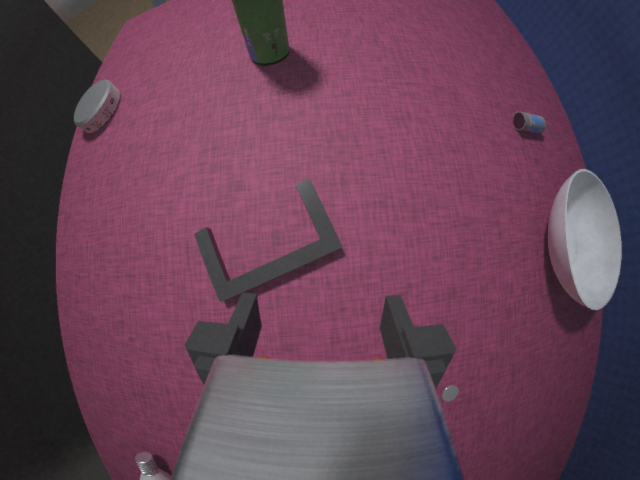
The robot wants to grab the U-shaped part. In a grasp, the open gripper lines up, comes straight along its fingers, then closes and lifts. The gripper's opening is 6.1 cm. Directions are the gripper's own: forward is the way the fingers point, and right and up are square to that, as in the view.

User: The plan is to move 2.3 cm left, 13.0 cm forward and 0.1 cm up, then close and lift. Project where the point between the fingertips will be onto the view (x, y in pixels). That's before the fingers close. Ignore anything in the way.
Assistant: (297, 221)

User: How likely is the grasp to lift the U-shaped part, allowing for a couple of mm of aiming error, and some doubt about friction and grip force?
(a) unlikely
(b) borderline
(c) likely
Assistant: a
